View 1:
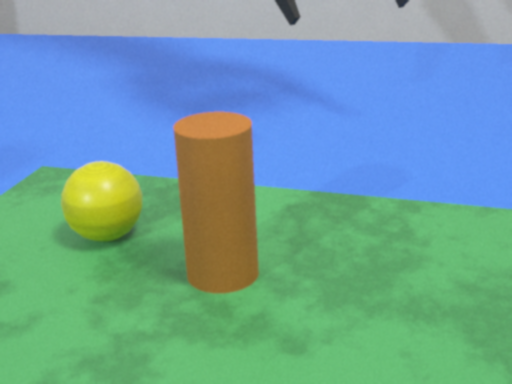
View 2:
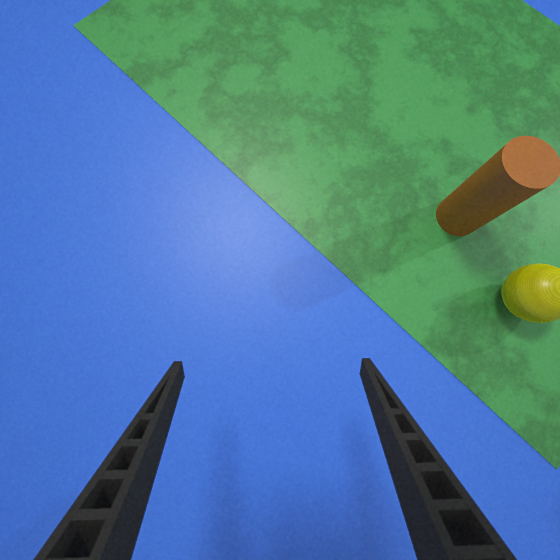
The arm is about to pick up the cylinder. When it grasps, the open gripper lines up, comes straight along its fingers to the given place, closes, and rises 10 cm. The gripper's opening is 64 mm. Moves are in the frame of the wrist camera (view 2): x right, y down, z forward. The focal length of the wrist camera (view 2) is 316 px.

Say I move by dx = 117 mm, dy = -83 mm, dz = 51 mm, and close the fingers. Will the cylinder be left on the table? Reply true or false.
false

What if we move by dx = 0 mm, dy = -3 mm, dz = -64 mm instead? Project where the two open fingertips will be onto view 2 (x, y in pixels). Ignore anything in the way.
(57, 462) and (462, 453)

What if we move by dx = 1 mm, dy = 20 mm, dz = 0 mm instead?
(186, 424) and (363, 420)

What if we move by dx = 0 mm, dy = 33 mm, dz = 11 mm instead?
(191, 444) and (353, 440)
